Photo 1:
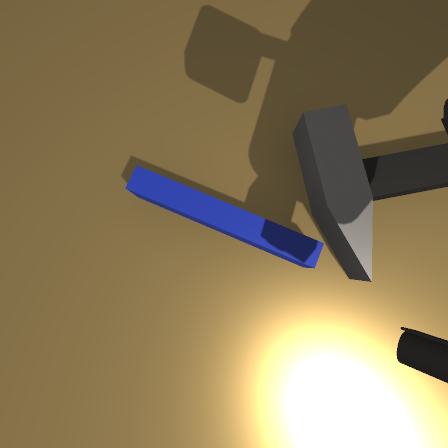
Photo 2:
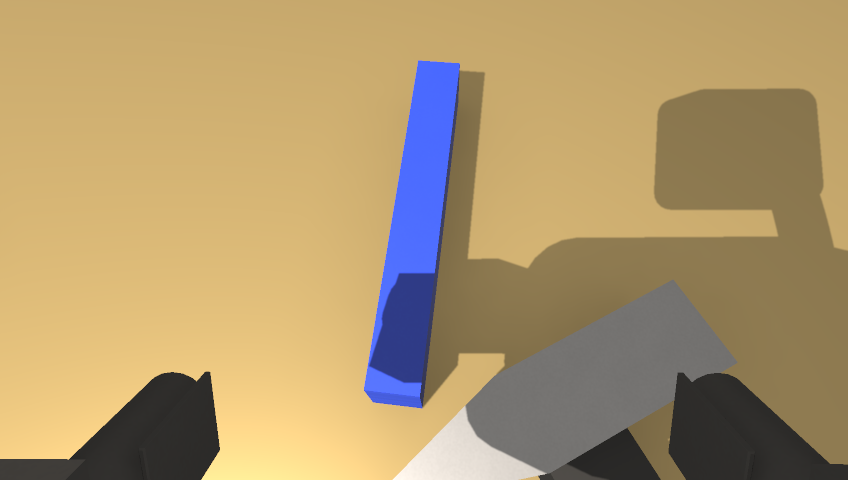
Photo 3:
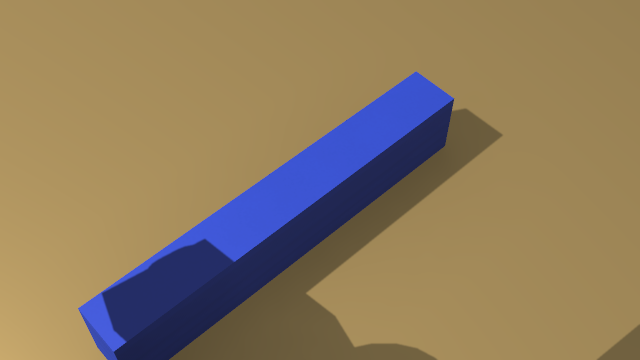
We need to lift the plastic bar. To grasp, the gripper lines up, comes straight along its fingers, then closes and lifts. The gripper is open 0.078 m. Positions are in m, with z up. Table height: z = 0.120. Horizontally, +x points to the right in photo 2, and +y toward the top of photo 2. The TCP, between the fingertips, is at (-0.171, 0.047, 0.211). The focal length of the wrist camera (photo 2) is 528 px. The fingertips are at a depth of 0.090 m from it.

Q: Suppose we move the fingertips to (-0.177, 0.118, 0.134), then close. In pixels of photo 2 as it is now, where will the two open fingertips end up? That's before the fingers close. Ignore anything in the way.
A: (316, 237) and (533, 236)

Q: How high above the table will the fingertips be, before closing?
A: 0.014 m

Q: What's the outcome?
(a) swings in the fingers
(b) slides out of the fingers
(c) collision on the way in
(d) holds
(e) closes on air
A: d

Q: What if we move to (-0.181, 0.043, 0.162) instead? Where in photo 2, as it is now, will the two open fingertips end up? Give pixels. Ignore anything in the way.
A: (248, 456) and (559, 458)

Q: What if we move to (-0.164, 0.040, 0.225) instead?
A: (223, 450) and (779, 453)

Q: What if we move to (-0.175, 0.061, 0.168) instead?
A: (276, 377) and (581, 377)

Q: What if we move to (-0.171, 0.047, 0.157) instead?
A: (293, 438) and (591, 439)

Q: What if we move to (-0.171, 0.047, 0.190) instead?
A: (254, 425) and (632, 426)

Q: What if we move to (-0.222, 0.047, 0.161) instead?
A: (97, 438) and (395, 440)
